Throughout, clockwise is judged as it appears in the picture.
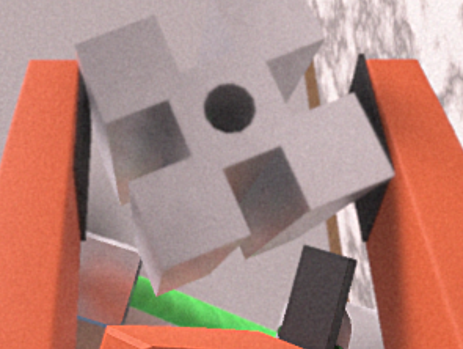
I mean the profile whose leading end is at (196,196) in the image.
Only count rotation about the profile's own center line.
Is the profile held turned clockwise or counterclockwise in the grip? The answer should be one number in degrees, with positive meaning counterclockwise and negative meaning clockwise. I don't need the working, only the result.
+22

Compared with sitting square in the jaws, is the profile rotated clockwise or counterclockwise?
counterclockwise
